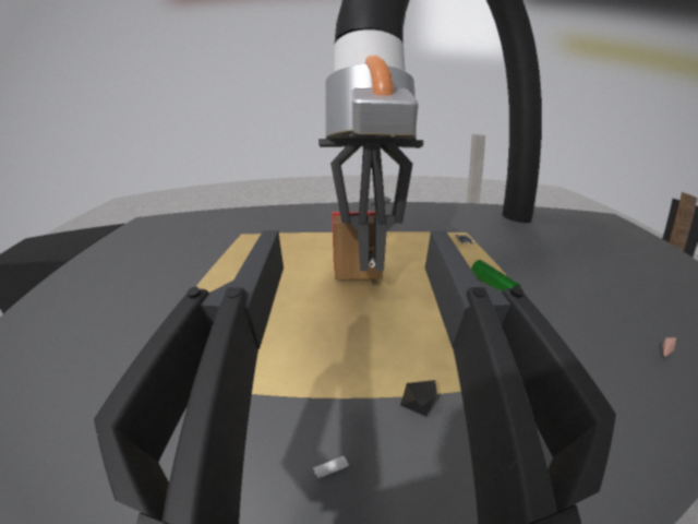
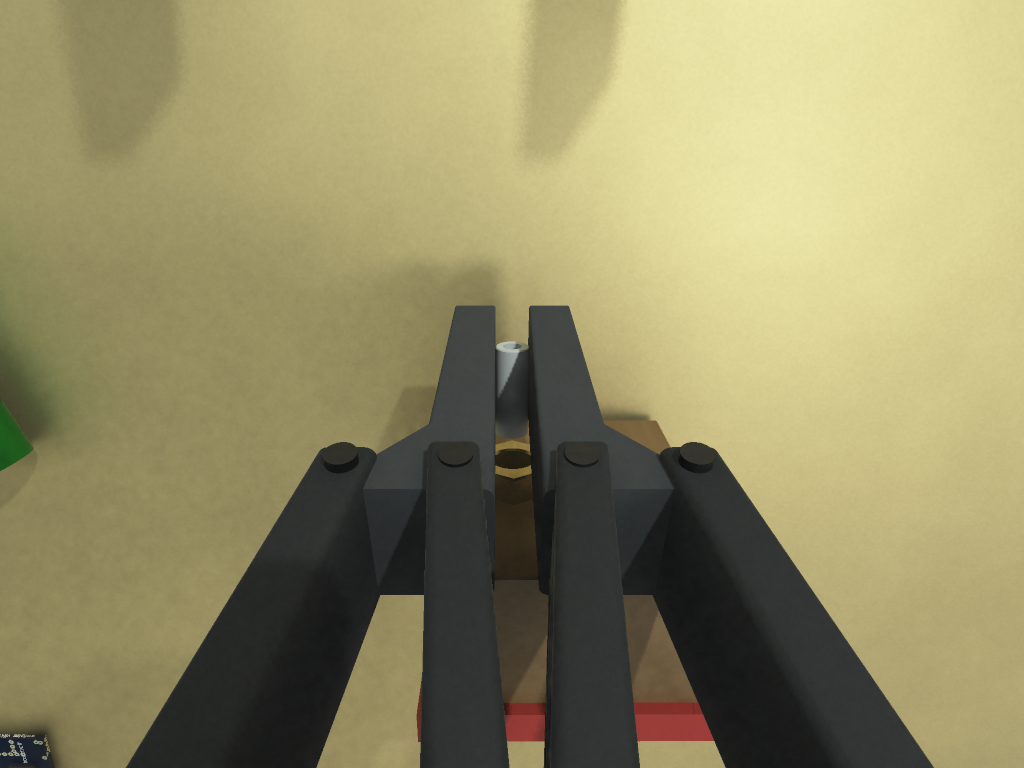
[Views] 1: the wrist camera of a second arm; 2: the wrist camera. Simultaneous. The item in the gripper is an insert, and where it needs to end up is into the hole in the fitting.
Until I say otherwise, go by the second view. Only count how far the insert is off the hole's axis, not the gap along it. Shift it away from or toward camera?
Away
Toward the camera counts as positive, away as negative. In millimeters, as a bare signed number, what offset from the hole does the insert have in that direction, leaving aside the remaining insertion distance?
0.8
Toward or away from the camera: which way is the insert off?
Toward the camera
